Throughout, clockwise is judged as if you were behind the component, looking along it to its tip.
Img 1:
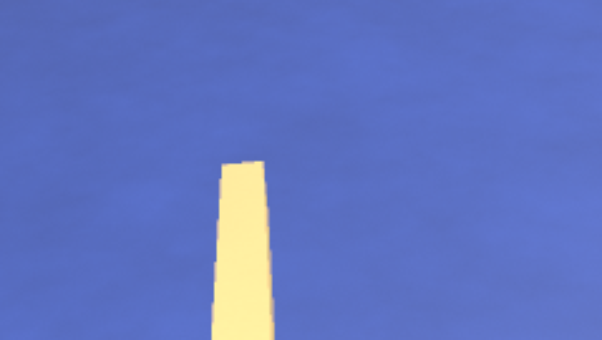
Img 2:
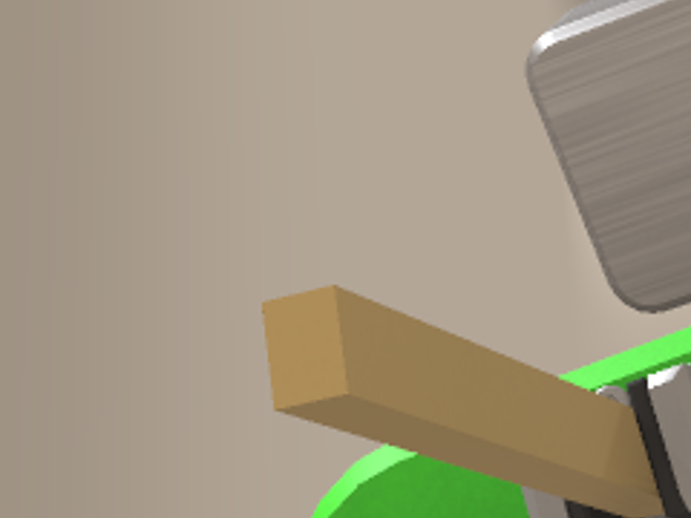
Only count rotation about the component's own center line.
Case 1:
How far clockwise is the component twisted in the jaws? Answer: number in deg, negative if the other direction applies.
-8

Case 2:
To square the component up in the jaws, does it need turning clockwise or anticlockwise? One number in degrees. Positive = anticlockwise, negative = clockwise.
-8

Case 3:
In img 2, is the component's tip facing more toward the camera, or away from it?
Toward
